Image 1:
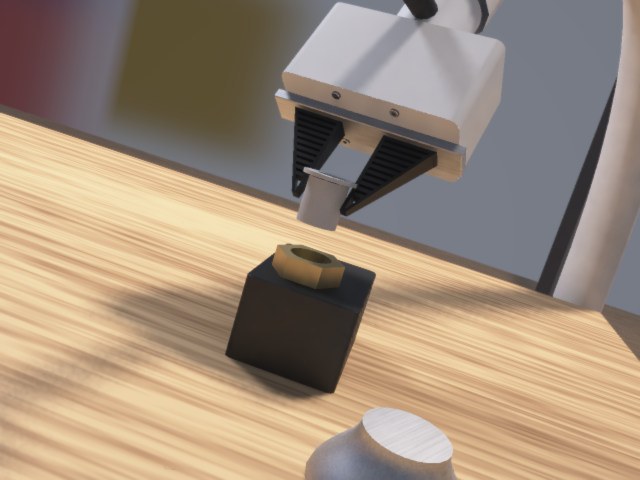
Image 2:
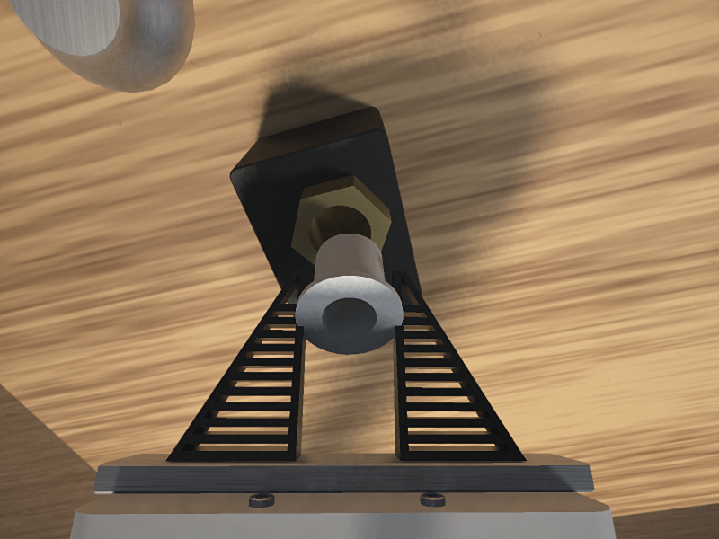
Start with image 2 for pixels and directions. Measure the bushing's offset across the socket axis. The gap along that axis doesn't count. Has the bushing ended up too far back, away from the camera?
Yes

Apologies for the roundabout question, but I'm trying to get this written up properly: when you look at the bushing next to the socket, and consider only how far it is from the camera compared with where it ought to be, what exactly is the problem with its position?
It's too far from the camera

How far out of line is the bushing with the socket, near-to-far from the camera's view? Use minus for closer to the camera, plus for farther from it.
+1.6 mm

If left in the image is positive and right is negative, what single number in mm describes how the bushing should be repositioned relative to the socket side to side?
+3.3 mm

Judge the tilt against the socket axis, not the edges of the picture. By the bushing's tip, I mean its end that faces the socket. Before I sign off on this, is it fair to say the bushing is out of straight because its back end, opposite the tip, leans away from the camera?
Yes

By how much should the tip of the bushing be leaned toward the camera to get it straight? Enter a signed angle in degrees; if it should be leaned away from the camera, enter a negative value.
-4°
